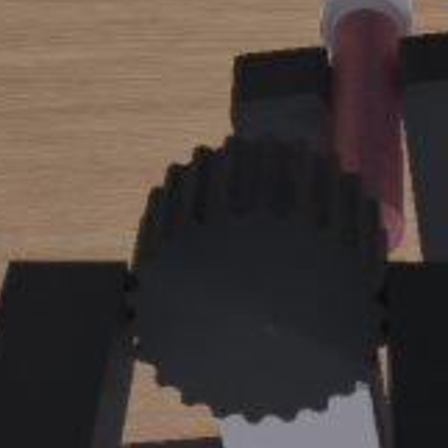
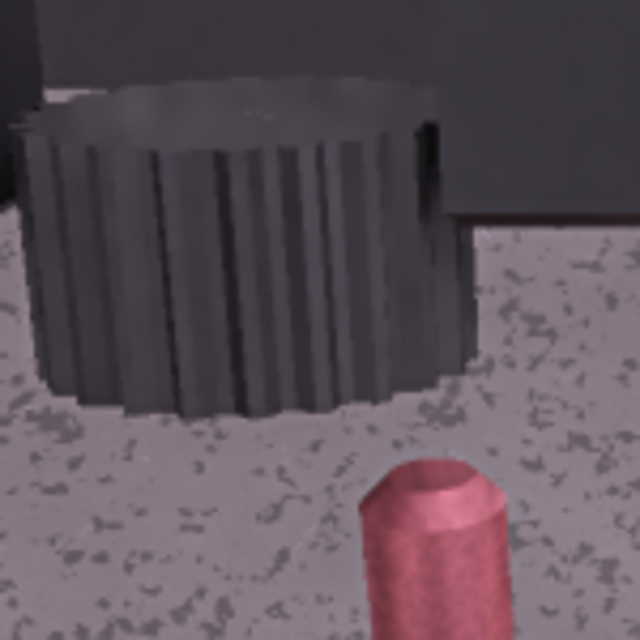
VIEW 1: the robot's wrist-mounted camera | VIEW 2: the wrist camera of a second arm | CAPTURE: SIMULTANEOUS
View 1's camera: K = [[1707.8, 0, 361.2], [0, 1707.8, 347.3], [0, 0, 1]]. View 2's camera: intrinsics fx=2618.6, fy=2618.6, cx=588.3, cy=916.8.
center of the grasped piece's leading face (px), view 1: (263, 241)
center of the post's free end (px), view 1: (364, 239)
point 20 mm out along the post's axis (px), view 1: (363, 366)
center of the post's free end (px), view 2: (430, 475)
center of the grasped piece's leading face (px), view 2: (260, 360)
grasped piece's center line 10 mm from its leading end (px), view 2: (246, 186)
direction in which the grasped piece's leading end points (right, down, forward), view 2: [0.02, 0.90, 0.44]
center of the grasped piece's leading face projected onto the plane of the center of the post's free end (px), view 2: (270, 448)
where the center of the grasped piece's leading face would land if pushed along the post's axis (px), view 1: (266, 209)
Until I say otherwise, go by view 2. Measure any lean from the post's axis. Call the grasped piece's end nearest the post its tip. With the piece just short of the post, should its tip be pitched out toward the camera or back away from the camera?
Back away from the camera
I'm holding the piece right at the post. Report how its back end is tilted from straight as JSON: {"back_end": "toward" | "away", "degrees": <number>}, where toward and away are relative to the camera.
{"back_end": "away", "degrees": 6}
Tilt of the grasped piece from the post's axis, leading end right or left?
left
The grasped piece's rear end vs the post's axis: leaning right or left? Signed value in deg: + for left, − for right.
-2
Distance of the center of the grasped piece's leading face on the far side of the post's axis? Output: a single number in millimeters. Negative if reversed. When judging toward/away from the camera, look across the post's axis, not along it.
+6.2
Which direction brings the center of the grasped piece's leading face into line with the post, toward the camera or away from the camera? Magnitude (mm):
toward, 6.2 mm
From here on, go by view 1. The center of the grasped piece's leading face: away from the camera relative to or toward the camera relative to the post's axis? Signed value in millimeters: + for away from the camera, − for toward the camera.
-3.5
